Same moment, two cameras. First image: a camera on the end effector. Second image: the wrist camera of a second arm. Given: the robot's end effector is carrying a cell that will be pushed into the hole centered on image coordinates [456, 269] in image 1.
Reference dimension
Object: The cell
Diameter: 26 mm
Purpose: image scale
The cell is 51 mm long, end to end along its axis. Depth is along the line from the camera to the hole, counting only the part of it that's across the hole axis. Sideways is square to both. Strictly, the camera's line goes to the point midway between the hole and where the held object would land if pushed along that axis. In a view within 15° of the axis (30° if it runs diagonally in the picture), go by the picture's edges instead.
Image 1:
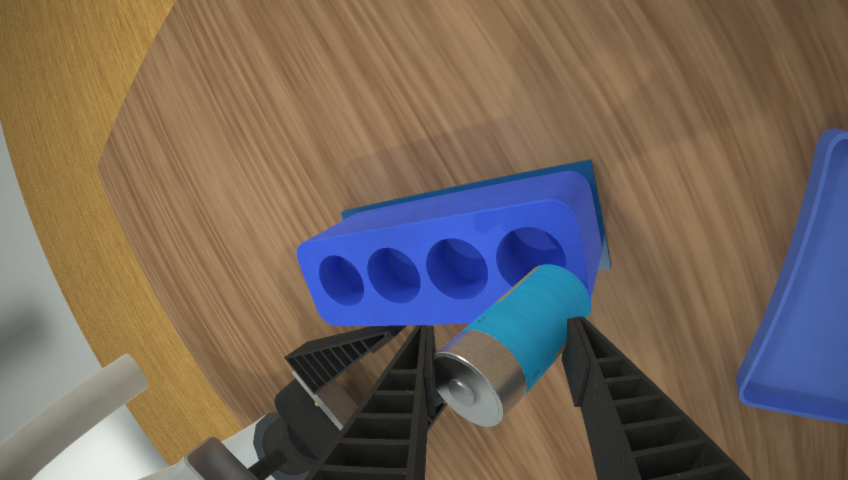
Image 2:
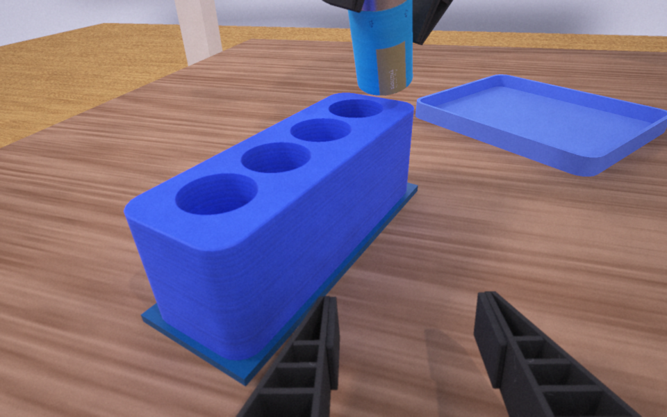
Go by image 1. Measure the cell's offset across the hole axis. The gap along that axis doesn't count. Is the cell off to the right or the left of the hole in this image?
The right
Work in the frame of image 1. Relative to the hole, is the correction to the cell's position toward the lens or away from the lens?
Away from the lens
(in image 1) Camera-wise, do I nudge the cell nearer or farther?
farther
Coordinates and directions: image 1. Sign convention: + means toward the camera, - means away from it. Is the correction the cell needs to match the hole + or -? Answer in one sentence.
The correction is -.
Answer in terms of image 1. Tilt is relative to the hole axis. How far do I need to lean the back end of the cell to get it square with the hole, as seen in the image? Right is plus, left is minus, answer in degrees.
12°
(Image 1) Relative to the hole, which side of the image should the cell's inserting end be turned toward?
Left
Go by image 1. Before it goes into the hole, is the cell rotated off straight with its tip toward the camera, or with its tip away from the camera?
It's rotated with its tip toward the camera.
